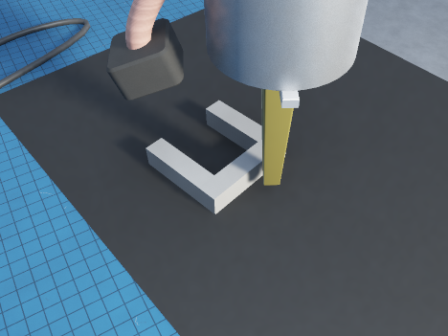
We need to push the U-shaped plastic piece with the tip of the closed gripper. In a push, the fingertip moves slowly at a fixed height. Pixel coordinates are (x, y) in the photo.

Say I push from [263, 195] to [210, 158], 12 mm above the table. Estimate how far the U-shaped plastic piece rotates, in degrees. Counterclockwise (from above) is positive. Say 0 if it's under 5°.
-23
